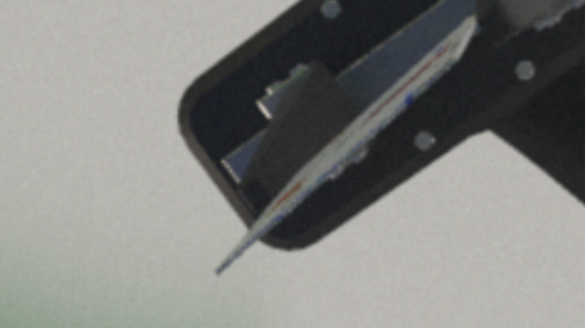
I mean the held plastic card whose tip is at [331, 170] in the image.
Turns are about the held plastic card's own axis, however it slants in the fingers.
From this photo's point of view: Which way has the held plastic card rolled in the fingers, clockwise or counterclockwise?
counterclockwise

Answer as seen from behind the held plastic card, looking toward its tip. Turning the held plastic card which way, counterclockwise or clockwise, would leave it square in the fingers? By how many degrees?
counterclockwise, 7°

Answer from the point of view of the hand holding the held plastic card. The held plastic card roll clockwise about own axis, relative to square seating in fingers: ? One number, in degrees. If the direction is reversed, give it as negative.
7

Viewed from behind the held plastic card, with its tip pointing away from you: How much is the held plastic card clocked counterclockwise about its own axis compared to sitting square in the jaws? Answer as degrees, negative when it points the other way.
-7
